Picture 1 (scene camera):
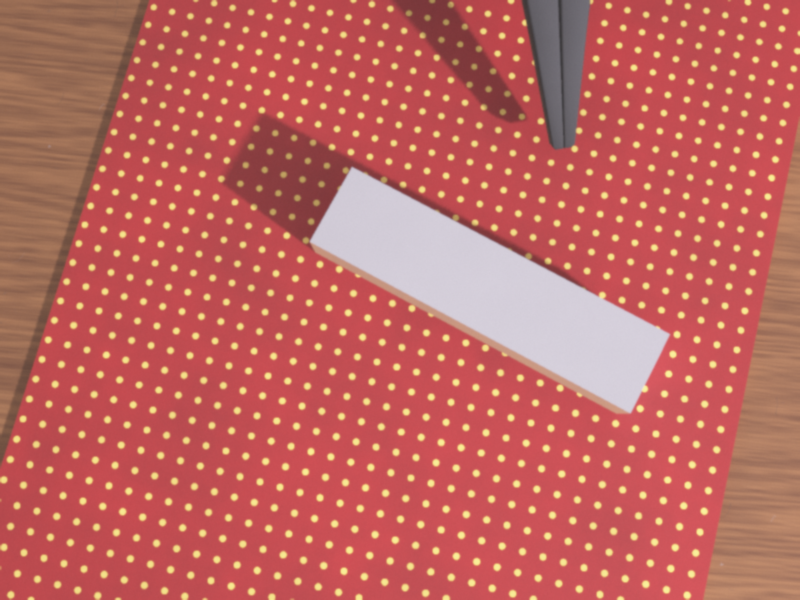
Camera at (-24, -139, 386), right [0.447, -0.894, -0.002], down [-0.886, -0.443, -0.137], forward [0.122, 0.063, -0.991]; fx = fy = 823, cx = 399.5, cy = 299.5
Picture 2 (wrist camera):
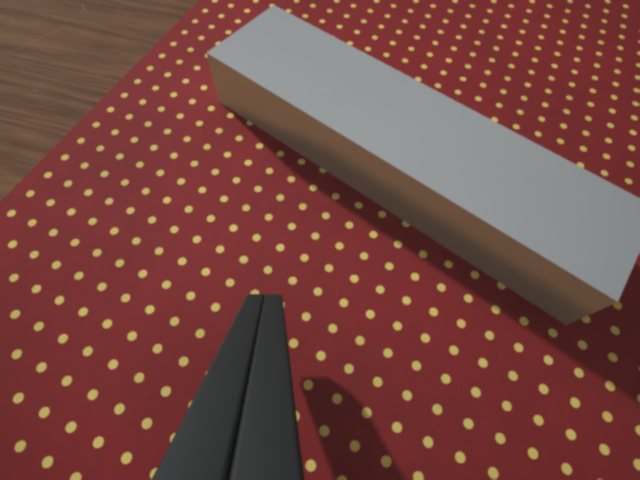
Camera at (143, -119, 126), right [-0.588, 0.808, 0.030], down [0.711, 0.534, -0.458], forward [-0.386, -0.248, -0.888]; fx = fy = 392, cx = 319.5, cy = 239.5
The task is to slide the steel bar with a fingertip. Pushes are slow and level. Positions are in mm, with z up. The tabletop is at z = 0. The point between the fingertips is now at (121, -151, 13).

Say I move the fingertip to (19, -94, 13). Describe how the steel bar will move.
It slides, and turns counterclockwise by about 30° (seen from above).

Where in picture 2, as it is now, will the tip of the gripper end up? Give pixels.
(565, 178)

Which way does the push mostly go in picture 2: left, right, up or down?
right
